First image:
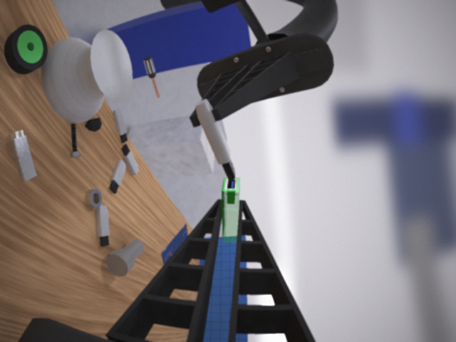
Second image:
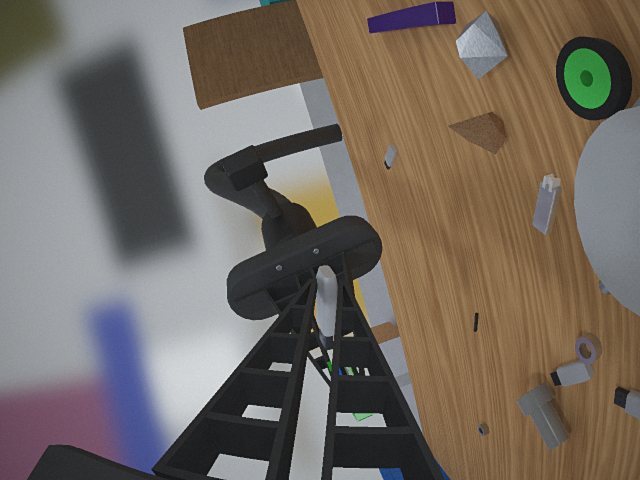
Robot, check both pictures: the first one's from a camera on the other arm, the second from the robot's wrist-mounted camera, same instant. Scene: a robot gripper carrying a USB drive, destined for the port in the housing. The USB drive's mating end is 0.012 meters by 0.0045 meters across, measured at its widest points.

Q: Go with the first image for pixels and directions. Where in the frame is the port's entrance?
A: (231, 183)

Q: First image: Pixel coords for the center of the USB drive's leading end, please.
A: (232, 174)

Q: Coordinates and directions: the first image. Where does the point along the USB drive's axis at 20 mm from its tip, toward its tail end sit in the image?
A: (219, 145)

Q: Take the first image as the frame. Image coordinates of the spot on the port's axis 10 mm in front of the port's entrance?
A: (231, 170)

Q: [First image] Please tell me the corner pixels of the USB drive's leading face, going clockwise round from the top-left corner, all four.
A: (228, 171), (235, 169), (235, 178), (228, 180)

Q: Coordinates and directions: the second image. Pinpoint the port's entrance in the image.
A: (340, 369)

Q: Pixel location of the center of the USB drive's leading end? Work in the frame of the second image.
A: (326, 343)

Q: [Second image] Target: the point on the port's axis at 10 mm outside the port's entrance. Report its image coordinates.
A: (334, 359)

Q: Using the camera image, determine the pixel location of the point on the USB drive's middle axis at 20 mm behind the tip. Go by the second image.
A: (326, 315)

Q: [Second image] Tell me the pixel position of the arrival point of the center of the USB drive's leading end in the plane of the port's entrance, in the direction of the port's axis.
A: (333, 357)

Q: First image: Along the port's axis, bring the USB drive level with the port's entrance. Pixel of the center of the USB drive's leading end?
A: (231, 192)

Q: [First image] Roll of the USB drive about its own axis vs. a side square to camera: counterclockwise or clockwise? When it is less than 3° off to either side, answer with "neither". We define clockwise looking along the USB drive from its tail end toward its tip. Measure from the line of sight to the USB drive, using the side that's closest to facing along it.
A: Clockwise

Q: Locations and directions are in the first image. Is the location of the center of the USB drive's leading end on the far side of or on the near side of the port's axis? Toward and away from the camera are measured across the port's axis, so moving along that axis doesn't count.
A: Near side

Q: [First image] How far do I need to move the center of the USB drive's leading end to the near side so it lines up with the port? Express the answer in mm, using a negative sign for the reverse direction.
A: -11.1

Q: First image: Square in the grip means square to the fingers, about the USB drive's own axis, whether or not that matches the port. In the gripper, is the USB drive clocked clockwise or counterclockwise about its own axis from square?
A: Counterclockwise

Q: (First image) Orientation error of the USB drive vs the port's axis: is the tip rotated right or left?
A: Right
